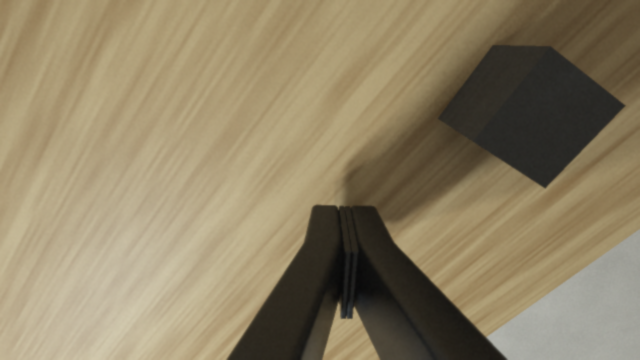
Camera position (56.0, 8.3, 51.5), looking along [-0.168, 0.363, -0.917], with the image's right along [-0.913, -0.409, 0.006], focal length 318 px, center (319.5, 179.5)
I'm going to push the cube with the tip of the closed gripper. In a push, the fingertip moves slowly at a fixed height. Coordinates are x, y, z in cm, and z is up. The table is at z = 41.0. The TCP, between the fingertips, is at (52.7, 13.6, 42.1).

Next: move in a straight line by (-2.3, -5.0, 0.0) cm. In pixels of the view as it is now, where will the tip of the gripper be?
(482, 133)

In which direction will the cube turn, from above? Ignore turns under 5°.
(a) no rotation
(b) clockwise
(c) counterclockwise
a

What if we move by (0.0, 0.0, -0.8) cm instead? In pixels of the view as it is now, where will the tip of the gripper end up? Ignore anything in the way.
(341, 222)
